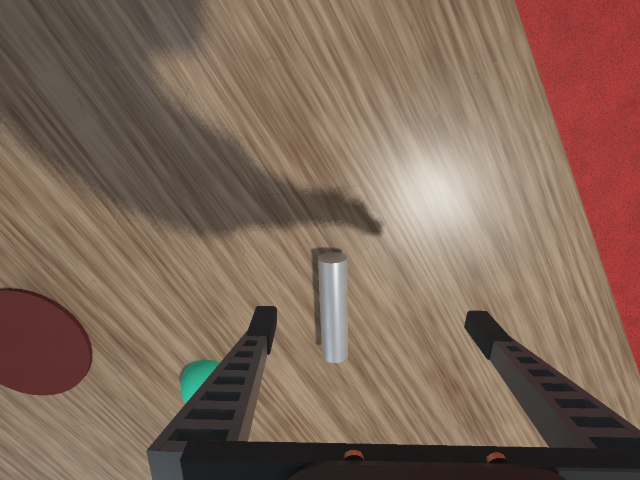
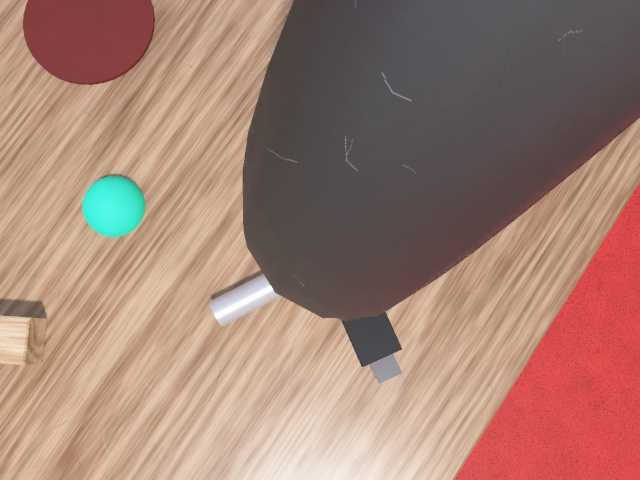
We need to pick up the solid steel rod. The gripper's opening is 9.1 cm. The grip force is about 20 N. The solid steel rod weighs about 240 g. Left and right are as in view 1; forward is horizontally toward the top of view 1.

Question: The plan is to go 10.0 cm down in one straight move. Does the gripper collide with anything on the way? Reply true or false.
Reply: true
